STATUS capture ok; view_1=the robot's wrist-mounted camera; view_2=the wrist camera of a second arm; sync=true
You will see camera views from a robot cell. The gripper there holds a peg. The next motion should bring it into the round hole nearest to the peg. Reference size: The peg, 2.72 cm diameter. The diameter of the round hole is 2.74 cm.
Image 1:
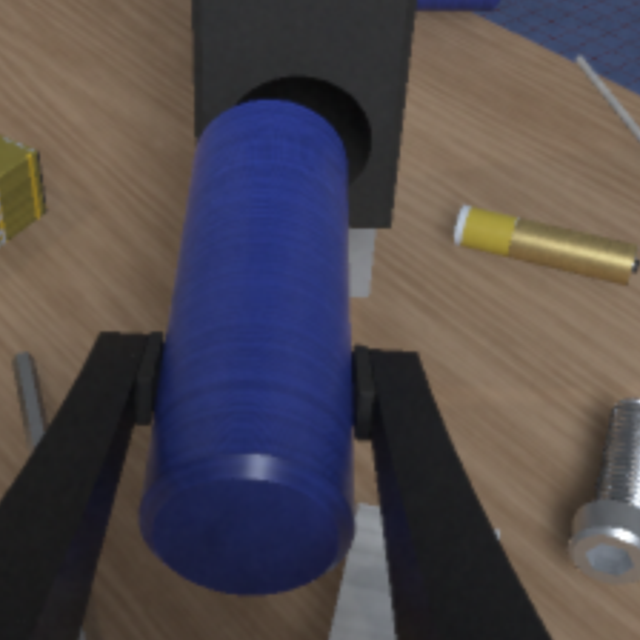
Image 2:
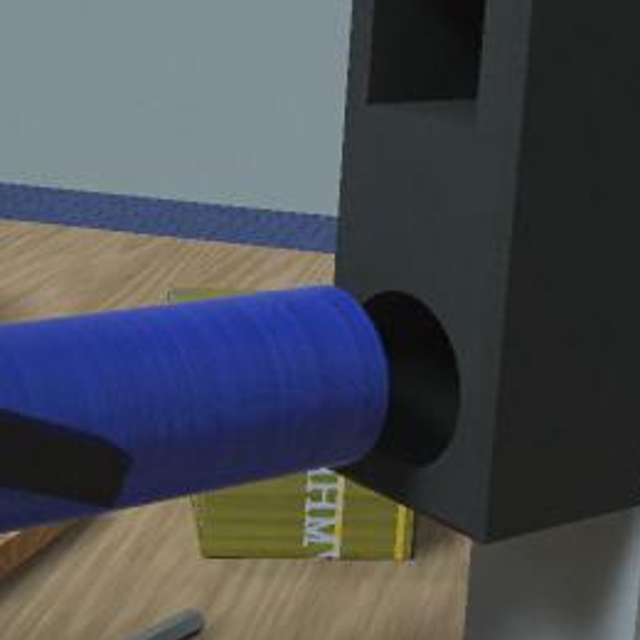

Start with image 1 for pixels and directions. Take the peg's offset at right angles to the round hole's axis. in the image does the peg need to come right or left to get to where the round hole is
right

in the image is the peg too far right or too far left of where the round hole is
too far left

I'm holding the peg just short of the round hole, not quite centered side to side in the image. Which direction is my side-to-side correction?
Rightward.

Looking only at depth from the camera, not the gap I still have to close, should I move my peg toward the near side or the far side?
Toward the far side.

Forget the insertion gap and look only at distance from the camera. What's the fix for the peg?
Move it away from the camera.
